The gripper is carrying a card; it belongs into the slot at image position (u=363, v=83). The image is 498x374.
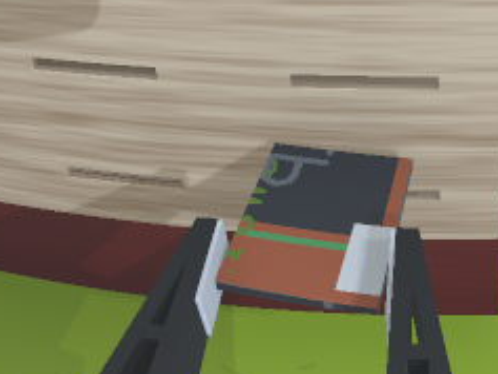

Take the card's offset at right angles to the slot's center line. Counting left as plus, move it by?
-2 mm

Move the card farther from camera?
No

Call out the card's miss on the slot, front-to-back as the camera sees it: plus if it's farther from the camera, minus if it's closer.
+13 mm

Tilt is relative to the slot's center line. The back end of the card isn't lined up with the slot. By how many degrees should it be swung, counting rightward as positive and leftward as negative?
+7°

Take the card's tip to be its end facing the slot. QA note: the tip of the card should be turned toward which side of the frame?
Left

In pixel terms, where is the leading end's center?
(343, 155)

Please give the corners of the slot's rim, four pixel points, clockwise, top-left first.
(289, 75), (438, 77), (438, 90), (291, 87)

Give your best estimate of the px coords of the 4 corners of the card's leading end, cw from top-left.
(275, 142), (412, 157), (413, 166), (276, 150)

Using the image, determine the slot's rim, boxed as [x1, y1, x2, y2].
[289, 75, 438, 90]

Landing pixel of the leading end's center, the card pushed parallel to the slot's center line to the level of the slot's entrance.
(345, 141)

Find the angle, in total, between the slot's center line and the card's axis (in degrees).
7 degrees
